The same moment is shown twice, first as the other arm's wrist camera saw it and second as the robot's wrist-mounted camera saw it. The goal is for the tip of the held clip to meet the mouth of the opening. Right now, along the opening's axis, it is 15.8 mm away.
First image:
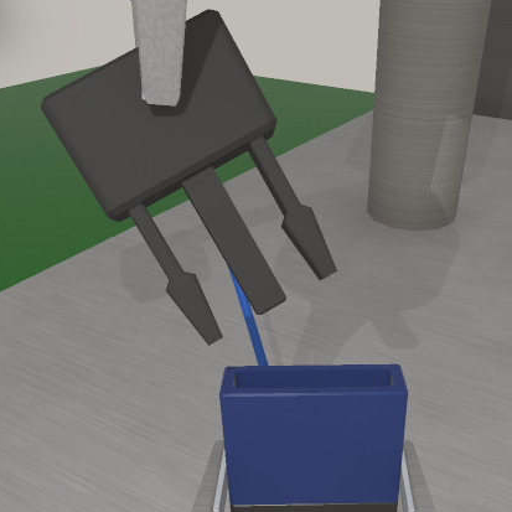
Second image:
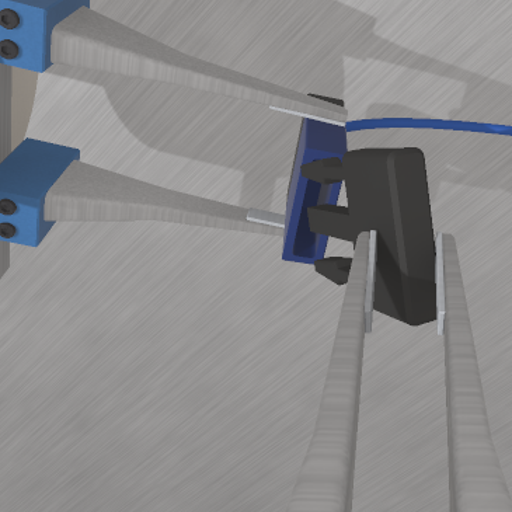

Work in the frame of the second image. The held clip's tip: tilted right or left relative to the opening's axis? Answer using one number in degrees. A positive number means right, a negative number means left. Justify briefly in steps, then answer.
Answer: Tip at (317, 217)
30 mm back along its center line: (371, 228)
If it were straight, that would be at (317, 289)
The difference has a component of 53.4 px right
At about 4.57 px/mm, that's 53.4 / 4.57 = 11.7 mm
Its rear end leans asin(11.7 / 30) = 23° that way, so its tip points left
Answer: -23
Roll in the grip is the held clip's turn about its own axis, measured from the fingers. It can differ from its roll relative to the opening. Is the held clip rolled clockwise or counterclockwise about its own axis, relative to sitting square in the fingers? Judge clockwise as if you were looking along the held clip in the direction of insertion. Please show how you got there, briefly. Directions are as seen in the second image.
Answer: Across its tip, its midline runs from (310, 163) to (325, 269)
Square in the fingers, that would run from (318, 162) to (317, 271)
So it's rolled about 9° counterclockwise
Answer: counterclockwise
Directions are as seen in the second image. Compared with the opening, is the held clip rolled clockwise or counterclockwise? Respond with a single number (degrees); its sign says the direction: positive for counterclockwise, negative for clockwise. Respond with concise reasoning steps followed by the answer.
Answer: Across its tip, its midline runs from (310, 163) to (325, 269)
Matched to the opening, that would run from (322, 163) to (312, 271)
So it's rolled about 14° counterclockwise
Answer: 14
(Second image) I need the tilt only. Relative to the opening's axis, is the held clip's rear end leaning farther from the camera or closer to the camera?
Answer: closer
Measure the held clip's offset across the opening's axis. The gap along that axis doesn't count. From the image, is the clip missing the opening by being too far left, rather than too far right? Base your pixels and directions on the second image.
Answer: No
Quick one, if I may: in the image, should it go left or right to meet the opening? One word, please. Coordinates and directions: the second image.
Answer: left
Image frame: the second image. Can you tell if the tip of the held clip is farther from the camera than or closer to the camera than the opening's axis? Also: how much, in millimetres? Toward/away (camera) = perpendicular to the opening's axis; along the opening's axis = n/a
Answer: closer, 7.7 mm
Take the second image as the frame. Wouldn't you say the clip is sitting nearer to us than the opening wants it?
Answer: Yes
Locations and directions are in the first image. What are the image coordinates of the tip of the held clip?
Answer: (272, 308)
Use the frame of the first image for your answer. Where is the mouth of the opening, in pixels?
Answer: (313, 378)
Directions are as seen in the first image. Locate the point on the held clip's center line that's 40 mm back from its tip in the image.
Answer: (159, 111)
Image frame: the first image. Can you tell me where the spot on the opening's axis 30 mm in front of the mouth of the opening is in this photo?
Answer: (313, 233)
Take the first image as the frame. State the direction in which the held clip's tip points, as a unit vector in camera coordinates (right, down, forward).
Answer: [0.49, 0.85, 0.18]
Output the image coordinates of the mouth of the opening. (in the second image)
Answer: (313, 210)
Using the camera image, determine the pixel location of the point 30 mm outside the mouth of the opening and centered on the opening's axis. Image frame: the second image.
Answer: (312, 274)
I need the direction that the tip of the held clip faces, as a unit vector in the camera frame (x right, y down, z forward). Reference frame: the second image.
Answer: [-0.50, -0.06, 0.87]
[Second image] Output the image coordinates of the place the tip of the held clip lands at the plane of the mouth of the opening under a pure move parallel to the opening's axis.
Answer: (317, 186)
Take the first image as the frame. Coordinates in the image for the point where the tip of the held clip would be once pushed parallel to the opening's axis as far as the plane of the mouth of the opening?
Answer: (275, 379)
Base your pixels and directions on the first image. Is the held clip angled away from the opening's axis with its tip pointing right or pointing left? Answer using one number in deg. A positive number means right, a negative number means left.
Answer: 29
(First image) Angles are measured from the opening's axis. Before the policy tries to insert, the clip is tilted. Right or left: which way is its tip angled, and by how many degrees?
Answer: Right, 29 degrees
